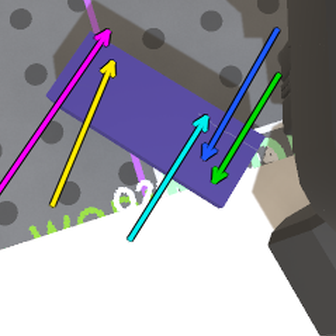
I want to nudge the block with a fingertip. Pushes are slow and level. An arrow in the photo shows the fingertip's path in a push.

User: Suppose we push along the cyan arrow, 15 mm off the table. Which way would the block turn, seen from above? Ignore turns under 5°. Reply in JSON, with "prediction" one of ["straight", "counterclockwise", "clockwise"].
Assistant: {"prediction": "counterclockwise"}
